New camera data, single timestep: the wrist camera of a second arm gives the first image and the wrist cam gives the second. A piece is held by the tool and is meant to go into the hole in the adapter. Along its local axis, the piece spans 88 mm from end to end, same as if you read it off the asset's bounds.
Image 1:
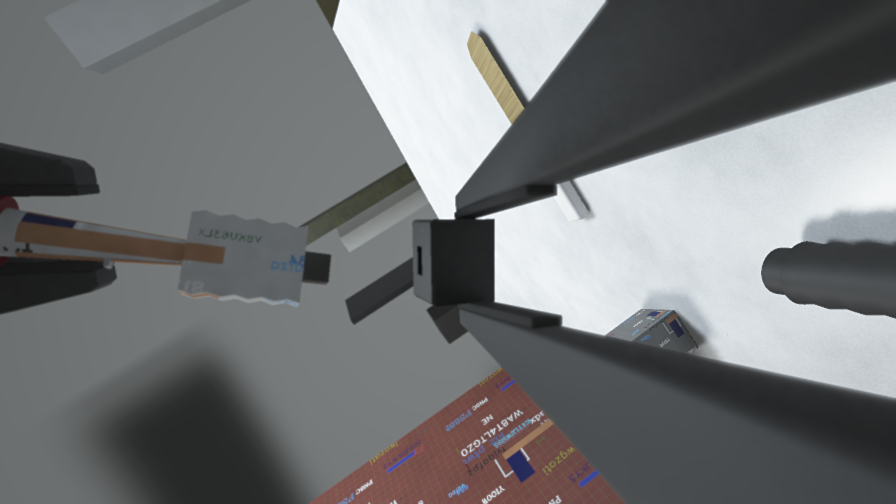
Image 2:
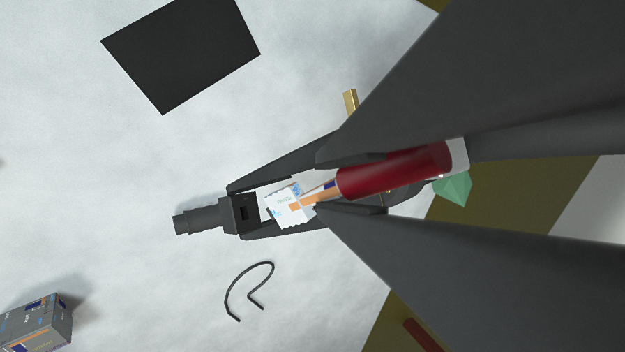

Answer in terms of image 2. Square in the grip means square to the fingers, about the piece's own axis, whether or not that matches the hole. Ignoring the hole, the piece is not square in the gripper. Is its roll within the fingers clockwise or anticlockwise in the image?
Anticlockwise
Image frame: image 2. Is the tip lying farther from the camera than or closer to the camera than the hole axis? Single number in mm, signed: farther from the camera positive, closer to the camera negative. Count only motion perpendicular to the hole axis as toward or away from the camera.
3.2
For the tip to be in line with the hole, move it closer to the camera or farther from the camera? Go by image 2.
closer
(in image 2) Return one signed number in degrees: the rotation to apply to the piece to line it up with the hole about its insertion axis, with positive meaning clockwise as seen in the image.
18
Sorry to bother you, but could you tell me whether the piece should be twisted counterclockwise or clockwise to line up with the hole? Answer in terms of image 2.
Clockwise
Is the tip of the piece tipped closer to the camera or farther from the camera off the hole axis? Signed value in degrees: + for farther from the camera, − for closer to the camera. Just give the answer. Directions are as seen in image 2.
1
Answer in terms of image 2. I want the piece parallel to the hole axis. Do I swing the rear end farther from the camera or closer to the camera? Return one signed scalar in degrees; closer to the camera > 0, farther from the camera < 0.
-1
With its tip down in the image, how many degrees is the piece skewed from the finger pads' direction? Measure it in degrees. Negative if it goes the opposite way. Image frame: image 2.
13
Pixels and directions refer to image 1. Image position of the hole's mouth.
(419, 260)
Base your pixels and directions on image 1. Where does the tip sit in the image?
(329, 269)
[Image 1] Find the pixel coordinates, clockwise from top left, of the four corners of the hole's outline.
(417, 245), (421, 246), (422, 276), (417, 274)
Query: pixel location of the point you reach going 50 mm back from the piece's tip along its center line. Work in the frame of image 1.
(32, 235)
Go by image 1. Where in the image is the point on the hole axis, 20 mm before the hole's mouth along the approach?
(335, 264)
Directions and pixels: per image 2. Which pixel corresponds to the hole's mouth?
(244, 213)
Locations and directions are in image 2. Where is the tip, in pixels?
(271, 213)
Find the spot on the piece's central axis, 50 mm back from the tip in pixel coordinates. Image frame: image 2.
(340, 187)
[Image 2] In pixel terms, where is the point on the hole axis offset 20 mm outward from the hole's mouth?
(263, 212)
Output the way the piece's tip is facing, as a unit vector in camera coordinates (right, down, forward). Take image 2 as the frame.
[-0.60, 0.25, 0.76]
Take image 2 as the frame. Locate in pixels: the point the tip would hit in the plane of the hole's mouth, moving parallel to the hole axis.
(250, 213)
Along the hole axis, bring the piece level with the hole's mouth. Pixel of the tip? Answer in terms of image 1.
(423, 264)
